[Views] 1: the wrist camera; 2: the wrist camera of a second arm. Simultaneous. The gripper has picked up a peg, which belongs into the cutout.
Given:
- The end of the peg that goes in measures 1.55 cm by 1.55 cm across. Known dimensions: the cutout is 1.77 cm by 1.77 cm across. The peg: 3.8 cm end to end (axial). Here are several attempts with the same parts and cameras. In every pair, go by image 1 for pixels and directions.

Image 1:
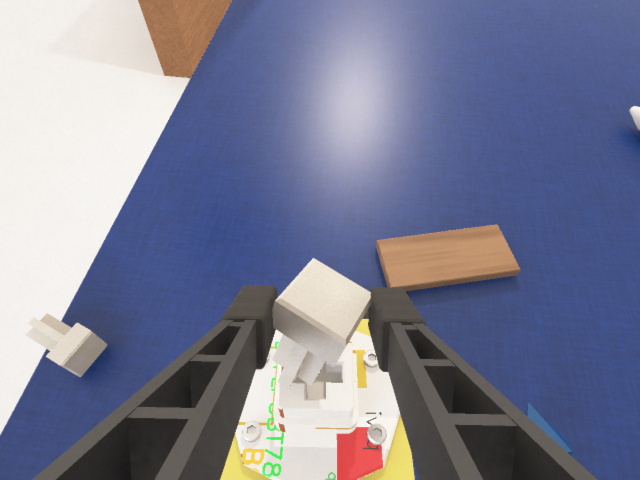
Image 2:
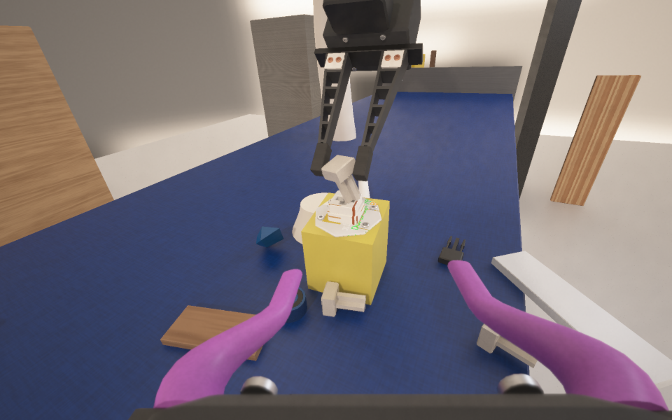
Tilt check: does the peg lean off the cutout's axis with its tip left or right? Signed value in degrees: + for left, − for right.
17

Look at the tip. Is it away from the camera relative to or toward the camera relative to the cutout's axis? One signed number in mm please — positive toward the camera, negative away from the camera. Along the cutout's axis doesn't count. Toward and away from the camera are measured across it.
-1

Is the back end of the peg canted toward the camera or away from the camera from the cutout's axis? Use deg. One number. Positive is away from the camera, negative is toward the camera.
6

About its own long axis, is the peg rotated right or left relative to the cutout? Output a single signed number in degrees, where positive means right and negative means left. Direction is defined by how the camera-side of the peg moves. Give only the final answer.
-28
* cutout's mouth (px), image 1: (316, 372)
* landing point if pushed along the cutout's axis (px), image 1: (295, 371)
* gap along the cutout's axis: 2 mm

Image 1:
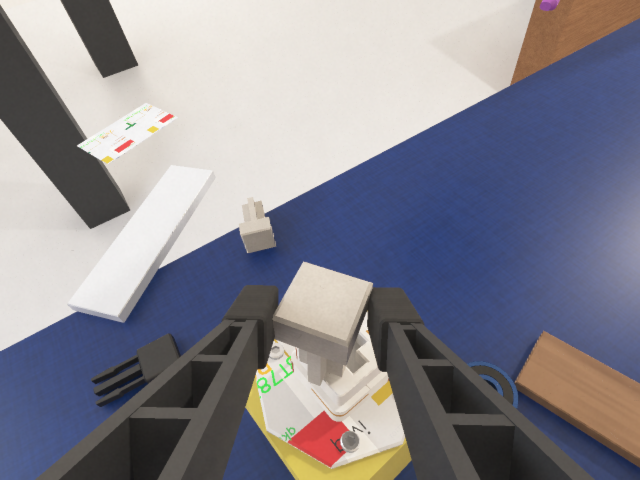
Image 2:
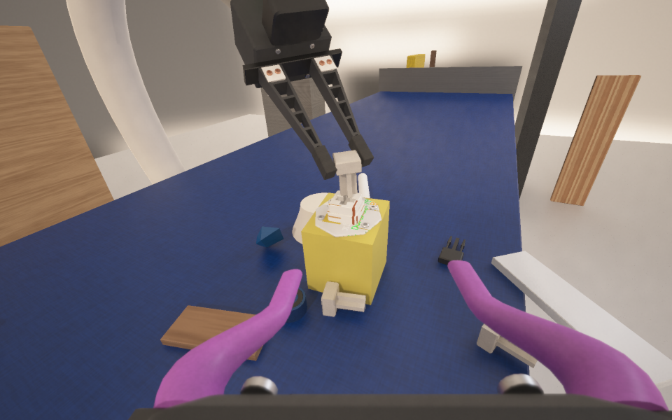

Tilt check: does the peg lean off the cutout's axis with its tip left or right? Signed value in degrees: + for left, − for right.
0

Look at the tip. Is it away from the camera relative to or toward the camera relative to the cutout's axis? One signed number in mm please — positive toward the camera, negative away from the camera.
6

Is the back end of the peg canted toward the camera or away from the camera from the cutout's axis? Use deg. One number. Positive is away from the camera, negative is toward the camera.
0

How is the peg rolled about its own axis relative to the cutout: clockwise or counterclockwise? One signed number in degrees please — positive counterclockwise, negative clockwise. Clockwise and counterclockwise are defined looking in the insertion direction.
28
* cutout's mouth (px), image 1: (342, 348)
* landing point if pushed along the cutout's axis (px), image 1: (322, 363)
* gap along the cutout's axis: 0 mm

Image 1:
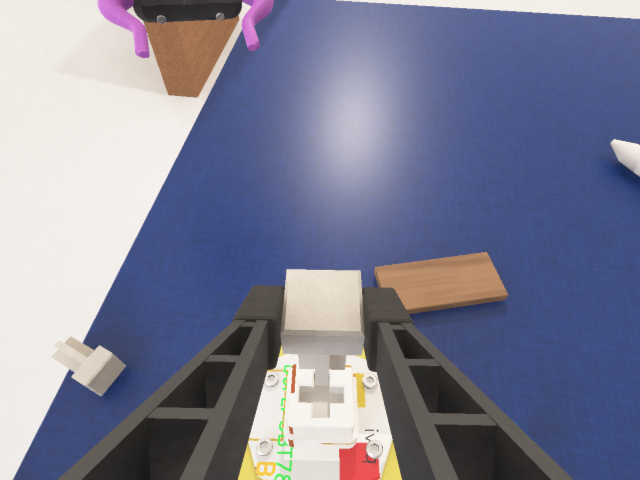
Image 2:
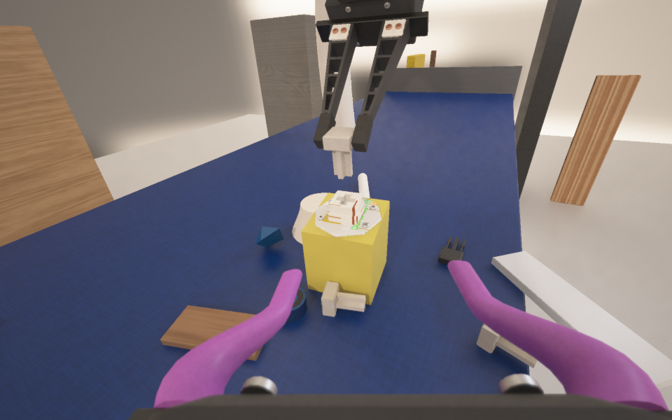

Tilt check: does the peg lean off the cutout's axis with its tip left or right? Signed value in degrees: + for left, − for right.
0

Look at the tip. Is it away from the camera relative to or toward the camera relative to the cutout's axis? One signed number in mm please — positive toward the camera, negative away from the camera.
0

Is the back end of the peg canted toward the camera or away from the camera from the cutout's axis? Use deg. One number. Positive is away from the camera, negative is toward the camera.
0

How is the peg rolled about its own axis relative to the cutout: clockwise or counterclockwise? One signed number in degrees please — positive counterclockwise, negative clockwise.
0
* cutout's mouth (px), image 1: (321, 393)
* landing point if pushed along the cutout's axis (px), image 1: (321, 393)
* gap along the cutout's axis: 25 mm

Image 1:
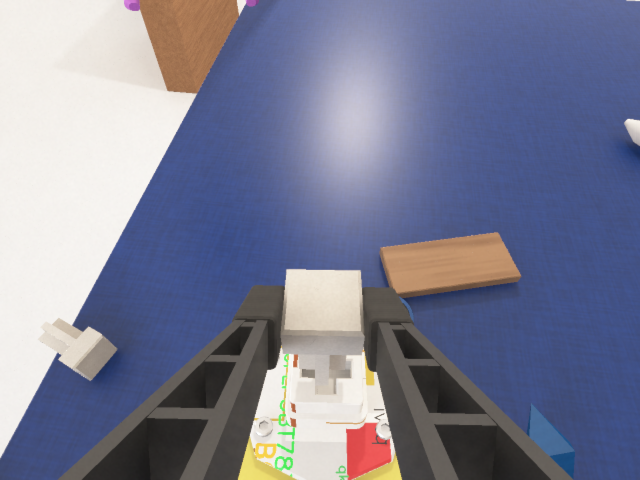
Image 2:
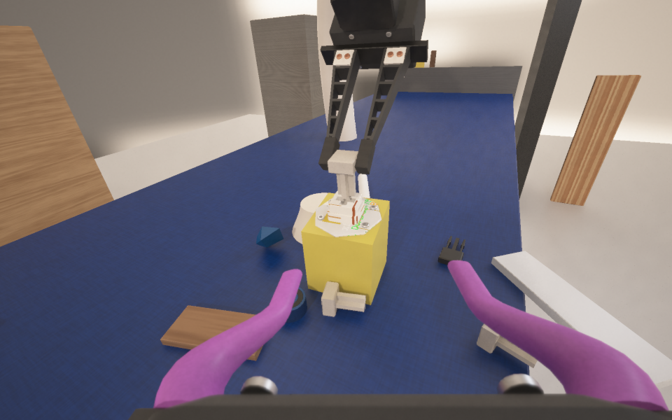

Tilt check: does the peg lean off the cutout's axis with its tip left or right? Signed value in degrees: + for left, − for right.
0

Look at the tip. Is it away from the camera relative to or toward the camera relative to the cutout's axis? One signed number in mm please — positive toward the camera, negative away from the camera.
1

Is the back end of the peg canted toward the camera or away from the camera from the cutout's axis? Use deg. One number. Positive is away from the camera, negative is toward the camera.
0

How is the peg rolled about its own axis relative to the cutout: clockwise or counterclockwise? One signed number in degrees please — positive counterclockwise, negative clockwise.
0
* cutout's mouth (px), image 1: (326, 368)
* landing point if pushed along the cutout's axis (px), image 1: (322, 370)
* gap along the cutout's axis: 5 mm

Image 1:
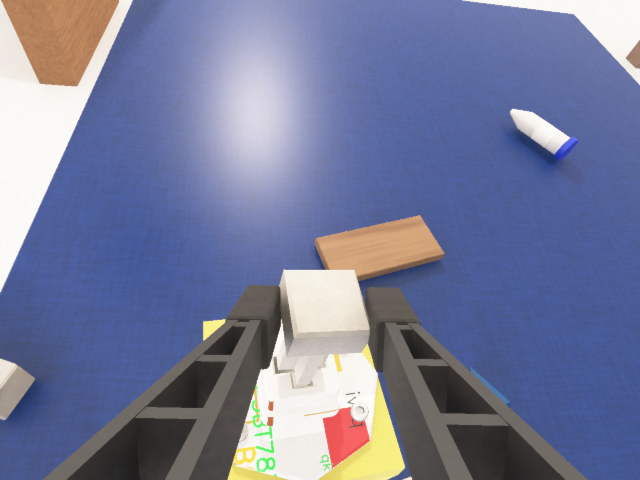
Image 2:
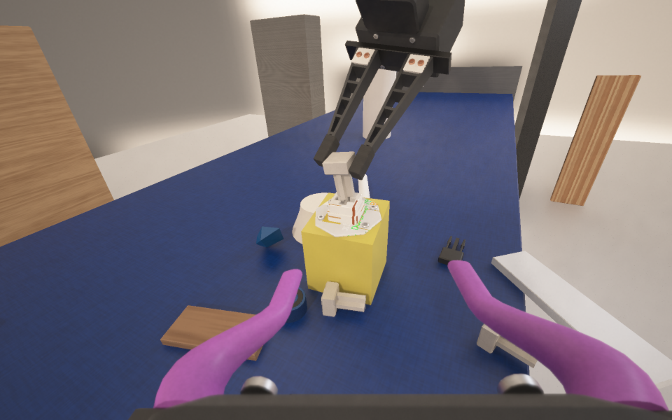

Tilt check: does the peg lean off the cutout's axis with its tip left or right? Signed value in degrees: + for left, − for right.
7

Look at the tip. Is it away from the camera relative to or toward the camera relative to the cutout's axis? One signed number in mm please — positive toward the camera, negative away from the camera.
2

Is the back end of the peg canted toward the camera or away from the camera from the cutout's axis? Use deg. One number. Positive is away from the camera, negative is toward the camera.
1

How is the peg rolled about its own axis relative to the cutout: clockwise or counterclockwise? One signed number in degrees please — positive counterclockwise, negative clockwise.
-1
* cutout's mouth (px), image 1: (299, 361)
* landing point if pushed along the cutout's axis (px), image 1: (299, 366)
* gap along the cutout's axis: 3 mm

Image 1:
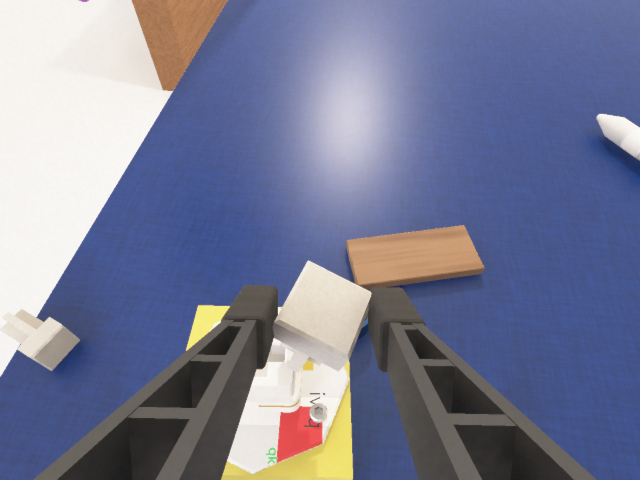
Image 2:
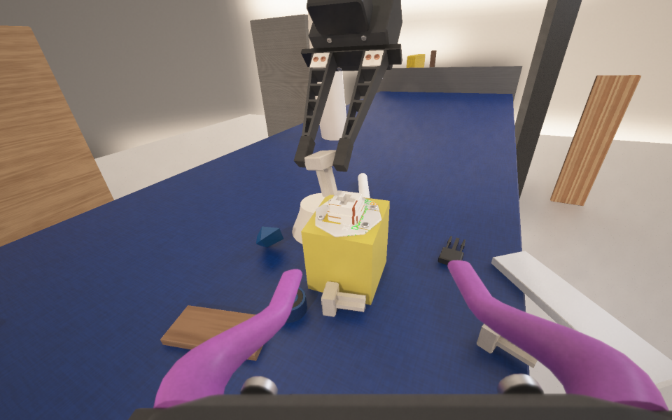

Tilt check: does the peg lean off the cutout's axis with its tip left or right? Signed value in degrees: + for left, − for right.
10

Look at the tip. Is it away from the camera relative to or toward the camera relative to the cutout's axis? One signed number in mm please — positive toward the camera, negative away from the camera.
4

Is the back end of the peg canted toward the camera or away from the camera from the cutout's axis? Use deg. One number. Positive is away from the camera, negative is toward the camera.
-12

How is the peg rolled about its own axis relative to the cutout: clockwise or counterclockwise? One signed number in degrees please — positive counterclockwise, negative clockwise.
-22
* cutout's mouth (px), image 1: (260, 352)
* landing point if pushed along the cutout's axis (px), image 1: (302, 354)
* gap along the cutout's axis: 3 mm
